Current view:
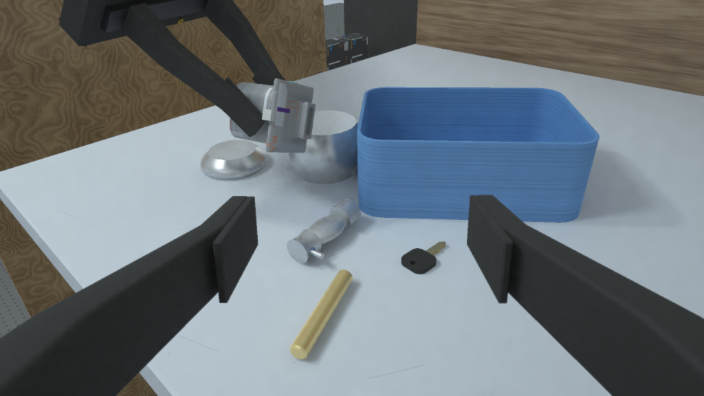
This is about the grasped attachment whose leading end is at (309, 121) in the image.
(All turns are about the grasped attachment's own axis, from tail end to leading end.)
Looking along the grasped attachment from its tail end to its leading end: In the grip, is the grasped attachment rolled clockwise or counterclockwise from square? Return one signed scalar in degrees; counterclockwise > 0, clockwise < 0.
+24
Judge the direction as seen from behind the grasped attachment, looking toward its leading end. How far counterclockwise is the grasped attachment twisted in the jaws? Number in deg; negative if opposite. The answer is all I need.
+24
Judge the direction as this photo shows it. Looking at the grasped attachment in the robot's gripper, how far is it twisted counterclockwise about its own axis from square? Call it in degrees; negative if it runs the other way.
-24
